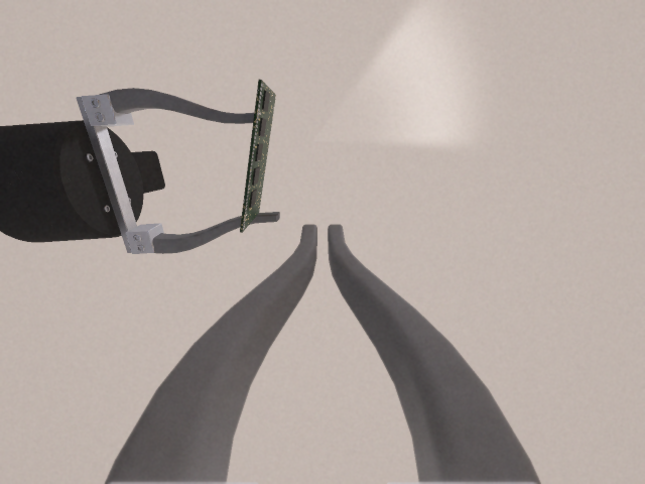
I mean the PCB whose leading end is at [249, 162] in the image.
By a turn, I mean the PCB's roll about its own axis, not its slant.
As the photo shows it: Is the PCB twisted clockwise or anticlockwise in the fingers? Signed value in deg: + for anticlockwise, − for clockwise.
-16
